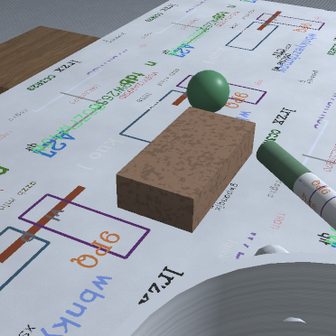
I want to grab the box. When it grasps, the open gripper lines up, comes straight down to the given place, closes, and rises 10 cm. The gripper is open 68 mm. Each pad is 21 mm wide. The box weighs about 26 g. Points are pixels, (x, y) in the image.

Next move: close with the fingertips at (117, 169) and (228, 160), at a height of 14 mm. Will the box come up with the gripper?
No.
